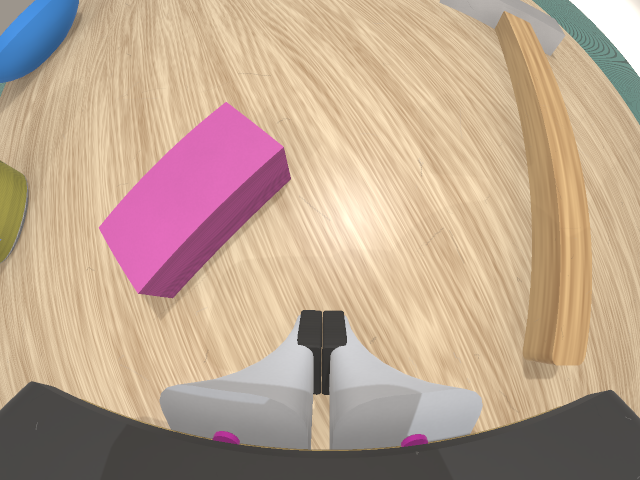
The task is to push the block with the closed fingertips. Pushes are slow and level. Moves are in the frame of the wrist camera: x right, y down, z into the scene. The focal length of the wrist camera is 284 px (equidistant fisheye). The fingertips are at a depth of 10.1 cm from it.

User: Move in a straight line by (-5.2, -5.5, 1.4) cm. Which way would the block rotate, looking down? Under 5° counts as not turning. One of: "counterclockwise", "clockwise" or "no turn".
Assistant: counterclockwise

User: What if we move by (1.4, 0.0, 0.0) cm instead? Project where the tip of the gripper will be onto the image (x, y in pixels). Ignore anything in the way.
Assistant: (358, 333)
